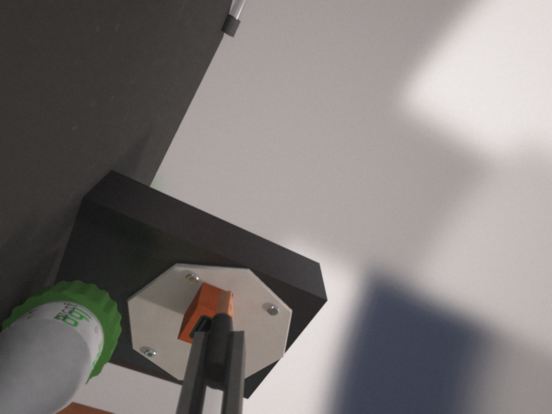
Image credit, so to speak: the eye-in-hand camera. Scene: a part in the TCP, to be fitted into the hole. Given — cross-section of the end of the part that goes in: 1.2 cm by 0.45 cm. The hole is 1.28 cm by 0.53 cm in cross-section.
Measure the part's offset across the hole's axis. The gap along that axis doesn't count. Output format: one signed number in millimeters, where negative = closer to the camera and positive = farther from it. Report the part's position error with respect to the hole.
-18.3

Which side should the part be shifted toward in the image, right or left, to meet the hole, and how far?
Left, 7.6 mm

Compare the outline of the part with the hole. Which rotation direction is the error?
Counterclockwise

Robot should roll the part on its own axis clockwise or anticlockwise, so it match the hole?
clockwise

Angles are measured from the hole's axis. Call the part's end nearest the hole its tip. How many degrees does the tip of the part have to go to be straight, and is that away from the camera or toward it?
2°, away from the camera

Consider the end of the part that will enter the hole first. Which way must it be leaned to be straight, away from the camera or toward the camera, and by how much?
Away from the camera, 2°

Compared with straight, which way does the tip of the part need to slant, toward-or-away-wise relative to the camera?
Away from the camera
